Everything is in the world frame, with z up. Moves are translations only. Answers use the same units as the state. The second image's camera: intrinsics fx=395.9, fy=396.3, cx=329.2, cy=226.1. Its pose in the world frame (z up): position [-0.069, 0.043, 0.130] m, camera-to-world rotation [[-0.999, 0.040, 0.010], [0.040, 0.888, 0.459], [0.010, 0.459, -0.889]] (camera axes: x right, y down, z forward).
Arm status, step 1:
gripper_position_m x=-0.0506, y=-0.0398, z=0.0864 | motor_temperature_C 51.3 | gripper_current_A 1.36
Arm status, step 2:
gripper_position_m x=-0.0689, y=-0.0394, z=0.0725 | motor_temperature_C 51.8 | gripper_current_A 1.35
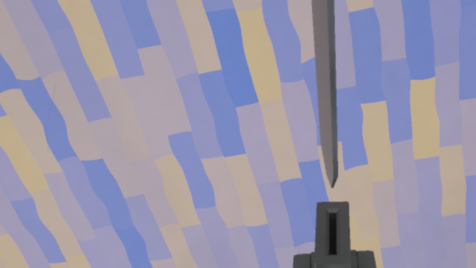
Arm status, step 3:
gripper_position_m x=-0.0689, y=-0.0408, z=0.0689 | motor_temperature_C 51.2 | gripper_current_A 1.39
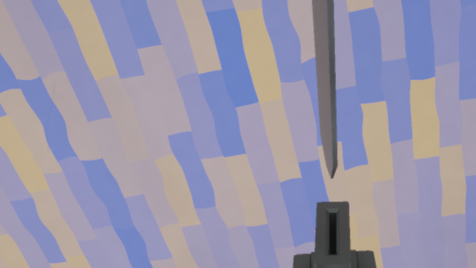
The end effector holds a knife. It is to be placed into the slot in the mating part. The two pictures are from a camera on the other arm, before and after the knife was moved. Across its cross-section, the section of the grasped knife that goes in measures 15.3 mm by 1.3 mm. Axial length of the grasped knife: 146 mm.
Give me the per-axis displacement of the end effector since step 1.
x=-0.0183, y=-0.0010, z=-0.0175
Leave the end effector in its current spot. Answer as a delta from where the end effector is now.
x=0.0000, y=0.0000, z=0.0000
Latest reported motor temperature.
51.2 C
